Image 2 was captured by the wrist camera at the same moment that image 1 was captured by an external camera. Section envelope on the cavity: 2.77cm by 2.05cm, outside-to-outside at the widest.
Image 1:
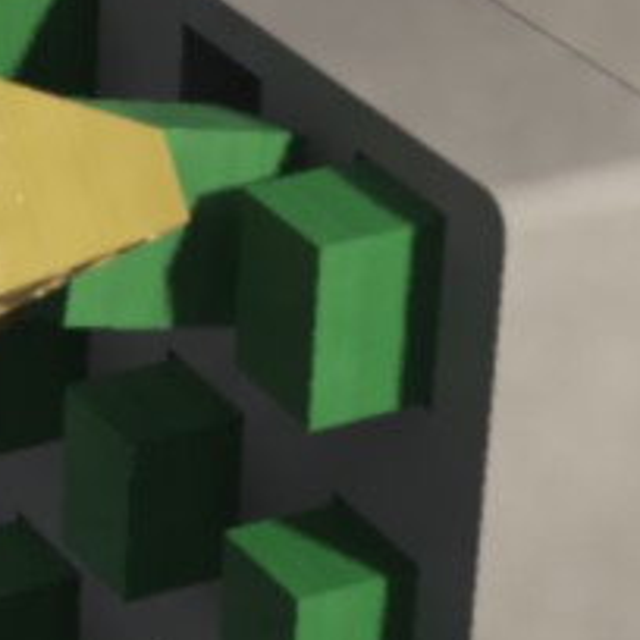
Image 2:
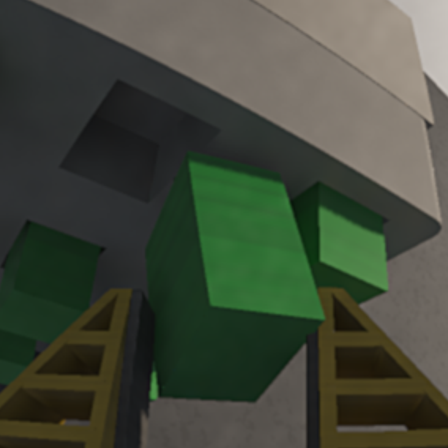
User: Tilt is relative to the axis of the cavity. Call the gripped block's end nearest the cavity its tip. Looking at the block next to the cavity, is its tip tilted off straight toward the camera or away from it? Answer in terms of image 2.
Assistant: Its tip is tilted off away from the camera.
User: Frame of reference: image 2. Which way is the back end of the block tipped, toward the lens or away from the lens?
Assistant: Toward the lens
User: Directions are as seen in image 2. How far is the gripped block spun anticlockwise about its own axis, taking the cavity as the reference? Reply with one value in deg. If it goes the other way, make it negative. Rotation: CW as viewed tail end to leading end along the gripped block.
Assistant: 11
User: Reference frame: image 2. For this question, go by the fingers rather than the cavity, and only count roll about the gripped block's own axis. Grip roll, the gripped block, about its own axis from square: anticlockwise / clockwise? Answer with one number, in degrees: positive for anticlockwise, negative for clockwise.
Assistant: -28
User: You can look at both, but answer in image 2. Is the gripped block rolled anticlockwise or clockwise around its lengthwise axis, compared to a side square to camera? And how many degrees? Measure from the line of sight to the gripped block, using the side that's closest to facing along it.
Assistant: 28° clockwise
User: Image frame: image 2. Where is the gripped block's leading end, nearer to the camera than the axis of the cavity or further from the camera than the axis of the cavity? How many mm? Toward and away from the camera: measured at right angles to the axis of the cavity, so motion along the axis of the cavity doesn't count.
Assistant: 8.3 mm further
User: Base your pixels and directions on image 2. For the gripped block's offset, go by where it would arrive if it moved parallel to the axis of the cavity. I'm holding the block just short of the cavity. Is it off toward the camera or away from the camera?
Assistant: It's off away from the camera.
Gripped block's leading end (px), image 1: (248, 216)
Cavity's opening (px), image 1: (217, 144)
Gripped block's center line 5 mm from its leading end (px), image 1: (218, 215)
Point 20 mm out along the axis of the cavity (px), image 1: (85, 174)
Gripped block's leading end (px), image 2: (209, 211)
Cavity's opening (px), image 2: (134, 148)
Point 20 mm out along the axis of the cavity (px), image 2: (115, 240)
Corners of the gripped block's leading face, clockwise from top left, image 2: (187, 150), (279, 173), (227, 262), (144, 249)
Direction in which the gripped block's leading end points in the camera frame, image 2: [-0.23, -0.79, 0.57]
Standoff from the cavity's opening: 5.8 mm
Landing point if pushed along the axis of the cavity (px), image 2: (211, 187)
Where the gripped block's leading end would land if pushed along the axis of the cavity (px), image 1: (287, 207)
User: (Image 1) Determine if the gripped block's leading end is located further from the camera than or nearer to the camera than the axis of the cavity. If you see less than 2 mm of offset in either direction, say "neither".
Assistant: Nearer
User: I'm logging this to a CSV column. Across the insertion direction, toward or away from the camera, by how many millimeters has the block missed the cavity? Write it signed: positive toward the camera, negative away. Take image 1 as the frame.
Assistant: 14.8
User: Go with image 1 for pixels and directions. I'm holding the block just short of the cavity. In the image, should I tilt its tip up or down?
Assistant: Up
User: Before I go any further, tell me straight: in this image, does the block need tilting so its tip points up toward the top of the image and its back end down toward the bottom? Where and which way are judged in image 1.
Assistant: Yes
